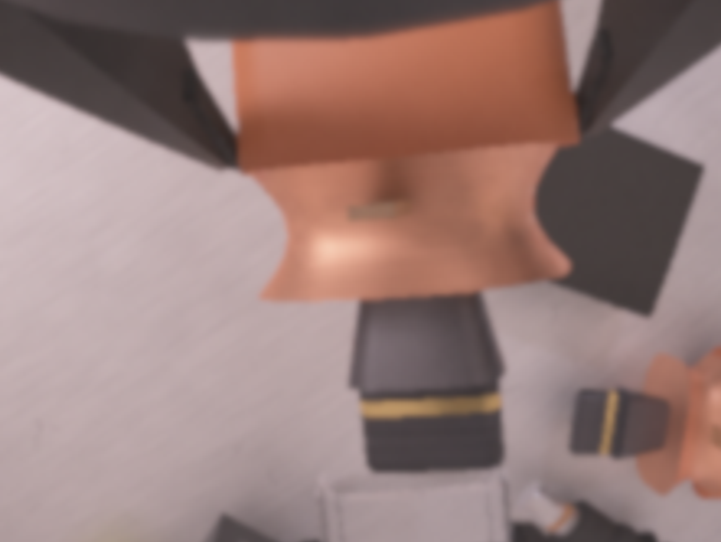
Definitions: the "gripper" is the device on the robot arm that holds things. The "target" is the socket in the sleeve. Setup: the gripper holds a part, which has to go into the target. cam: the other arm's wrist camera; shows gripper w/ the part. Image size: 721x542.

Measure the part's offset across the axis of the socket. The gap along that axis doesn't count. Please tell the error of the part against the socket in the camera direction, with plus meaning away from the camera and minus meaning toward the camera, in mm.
-3.0 mm

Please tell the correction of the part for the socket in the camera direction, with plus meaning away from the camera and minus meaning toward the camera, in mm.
+3.0 mm

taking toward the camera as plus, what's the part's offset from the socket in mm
+3.0 mm

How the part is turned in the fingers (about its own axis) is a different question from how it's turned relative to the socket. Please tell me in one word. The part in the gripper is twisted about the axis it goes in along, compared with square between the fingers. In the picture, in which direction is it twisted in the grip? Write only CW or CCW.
CW

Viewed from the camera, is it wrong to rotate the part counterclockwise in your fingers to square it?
No

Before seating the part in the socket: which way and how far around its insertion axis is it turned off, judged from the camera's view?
clockwise 12°

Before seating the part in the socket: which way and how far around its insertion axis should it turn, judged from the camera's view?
counterclockwise 12°

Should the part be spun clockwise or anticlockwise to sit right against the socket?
anticlockwise

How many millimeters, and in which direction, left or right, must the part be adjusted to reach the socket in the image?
4.1 mm, left
